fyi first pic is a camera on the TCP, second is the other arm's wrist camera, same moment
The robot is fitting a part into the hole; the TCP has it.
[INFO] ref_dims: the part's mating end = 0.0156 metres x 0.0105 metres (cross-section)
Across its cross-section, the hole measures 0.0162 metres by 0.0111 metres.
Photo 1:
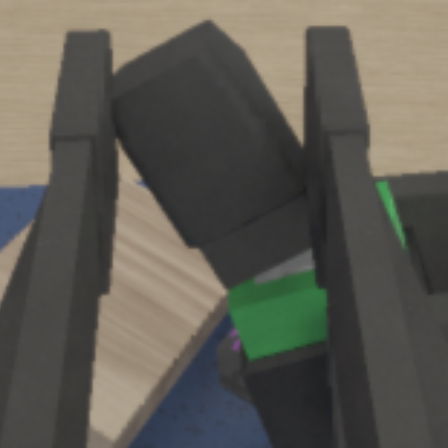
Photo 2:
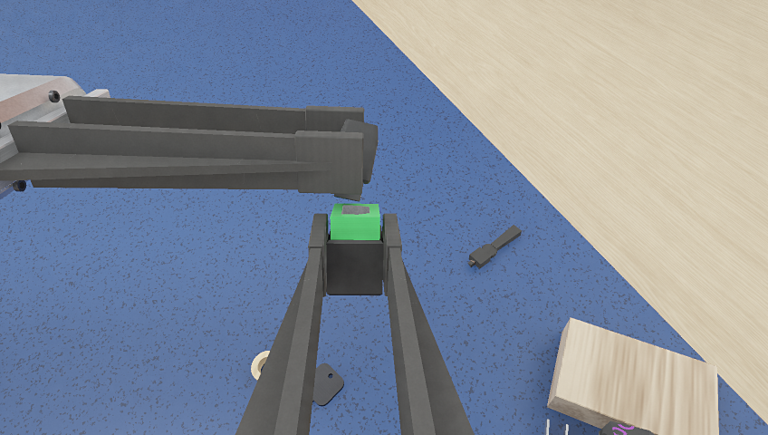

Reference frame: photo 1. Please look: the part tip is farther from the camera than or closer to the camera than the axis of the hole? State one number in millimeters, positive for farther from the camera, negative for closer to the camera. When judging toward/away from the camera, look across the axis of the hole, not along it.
-3
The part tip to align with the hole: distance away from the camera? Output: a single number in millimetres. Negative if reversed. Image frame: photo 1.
+3
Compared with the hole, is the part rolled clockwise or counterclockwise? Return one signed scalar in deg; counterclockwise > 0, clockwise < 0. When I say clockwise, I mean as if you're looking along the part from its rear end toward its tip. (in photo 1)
+1
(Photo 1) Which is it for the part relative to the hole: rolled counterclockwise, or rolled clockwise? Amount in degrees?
1 deg counterclockwise
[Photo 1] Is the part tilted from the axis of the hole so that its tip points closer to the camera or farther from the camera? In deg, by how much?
13 deg closer
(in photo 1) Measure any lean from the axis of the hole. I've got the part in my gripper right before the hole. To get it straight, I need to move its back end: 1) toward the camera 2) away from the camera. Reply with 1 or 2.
1
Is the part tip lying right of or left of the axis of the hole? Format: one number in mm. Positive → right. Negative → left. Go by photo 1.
-4
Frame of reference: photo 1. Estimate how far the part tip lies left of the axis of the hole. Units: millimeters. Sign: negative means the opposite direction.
+4
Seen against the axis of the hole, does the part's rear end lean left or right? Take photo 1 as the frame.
Left
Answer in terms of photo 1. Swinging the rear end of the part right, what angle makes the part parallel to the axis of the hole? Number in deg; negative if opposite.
+11
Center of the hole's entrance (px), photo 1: (310, 243)
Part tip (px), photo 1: (278, 247)
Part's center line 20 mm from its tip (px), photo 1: (202, 126)
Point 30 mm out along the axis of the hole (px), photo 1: (243, 62)
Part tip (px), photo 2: (347, 199)
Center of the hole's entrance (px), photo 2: (355, 209)
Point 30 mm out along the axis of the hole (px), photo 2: (356, 134)
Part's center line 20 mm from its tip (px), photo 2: (356, 151)
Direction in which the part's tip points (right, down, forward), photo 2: [-0.19, 0.98, 0.01]
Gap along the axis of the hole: 4 mm
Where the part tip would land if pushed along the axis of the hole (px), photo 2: (347, 207)
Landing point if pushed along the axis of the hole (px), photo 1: (286, 267)
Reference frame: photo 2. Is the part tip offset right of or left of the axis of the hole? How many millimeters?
4 mm left
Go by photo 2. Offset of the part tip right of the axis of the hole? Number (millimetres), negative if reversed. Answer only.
-4
